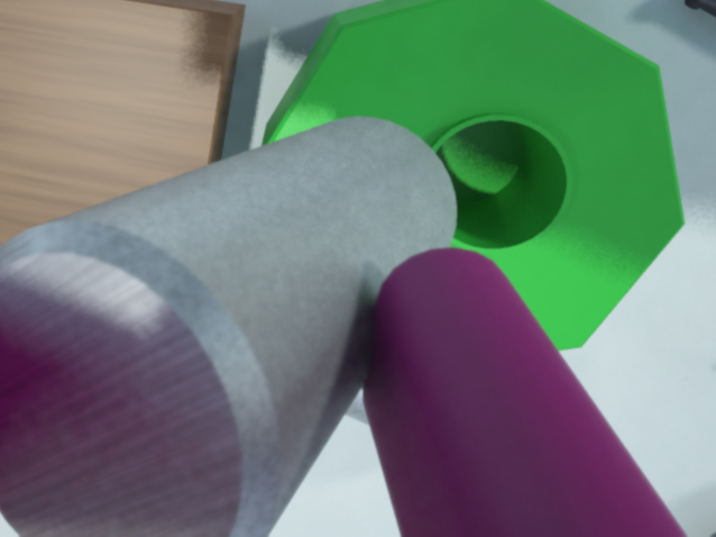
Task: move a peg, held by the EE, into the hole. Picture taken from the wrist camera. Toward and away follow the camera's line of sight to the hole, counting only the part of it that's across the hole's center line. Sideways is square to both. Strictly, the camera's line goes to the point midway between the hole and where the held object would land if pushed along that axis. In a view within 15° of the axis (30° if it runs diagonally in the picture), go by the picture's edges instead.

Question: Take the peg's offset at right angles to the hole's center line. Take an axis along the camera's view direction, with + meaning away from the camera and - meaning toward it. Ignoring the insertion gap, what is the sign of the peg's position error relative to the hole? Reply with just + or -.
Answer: -
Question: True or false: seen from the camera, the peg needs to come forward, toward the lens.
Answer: False
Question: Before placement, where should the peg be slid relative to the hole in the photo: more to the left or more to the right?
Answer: It should be slid more to the right.
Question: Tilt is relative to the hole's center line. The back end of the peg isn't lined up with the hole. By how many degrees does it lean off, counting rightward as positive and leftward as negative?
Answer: -14°
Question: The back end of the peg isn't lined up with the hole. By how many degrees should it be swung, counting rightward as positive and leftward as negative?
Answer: +14°
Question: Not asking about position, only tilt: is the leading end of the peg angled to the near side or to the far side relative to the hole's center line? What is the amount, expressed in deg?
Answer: far side, 15 degrees
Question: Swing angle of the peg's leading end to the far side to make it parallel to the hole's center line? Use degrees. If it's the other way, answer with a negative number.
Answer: -15
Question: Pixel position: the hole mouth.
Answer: (494, 185)
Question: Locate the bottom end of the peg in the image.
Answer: (364, 203)
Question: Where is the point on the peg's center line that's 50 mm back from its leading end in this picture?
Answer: (250, 292)
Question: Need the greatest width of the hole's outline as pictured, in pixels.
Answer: 143 px
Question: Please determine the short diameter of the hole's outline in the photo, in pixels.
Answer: 127 px
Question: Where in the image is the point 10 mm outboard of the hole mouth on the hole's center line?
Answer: (505, 199)
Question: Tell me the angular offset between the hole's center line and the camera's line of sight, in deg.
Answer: 22 degrees
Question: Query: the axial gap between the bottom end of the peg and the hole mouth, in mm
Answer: 48.8 mm
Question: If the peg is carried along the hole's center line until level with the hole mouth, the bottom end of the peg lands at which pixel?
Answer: (348, 138)
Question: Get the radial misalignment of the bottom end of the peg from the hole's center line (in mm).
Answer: 35.3 mm
